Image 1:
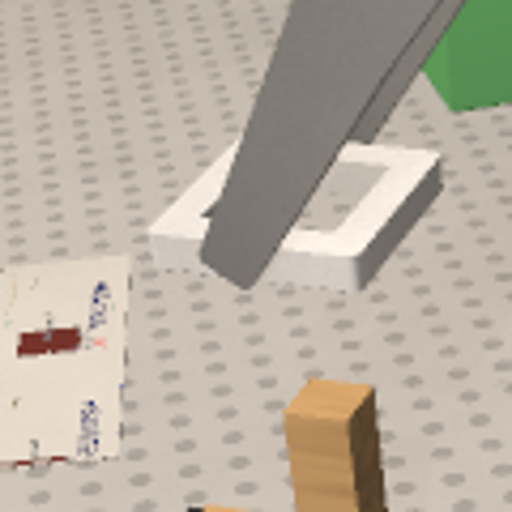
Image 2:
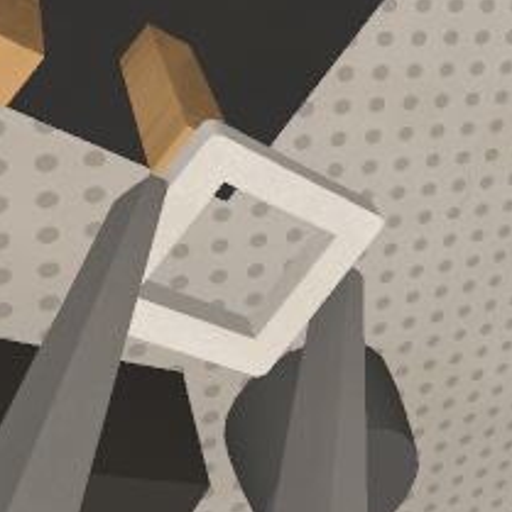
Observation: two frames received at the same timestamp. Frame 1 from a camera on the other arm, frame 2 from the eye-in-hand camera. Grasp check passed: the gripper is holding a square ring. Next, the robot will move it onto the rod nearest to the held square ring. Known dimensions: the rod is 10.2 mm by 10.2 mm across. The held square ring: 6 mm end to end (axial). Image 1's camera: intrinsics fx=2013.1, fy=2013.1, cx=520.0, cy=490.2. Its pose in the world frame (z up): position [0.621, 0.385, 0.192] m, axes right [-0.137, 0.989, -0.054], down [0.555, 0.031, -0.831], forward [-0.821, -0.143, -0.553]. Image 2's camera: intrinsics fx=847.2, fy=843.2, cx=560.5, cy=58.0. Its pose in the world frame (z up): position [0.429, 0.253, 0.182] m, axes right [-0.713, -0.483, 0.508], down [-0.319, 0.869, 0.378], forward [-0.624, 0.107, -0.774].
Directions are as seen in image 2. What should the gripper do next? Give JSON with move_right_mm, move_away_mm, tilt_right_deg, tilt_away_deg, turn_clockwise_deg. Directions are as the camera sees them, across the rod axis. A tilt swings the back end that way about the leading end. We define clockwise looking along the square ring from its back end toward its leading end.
{"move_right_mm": -1.0, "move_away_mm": 0.3, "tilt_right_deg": 1, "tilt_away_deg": 2, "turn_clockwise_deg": -1}
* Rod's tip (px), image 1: (328, 399)
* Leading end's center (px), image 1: (302, 227)
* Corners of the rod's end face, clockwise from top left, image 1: (310, 377), (373, 386), (347, 421), (282, 412)
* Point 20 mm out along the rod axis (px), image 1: (313, 277)
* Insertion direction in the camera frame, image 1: [0.05, 0.83, 0.55]
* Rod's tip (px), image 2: (195, 161)
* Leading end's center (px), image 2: (233, 243)
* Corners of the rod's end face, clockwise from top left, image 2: (187, 125), (238, 149), (202, 195), (150, 172)
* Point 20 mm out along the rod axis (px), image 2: (217, 221)
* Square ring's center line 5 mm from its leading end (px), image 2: (239, 262)
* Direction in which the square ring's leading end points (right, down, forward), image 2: [-0.49, -0.36, 0.80]
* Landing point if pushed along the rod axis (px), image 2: (200, 157)
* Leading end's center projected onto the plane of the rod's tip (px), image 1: (323, 397)
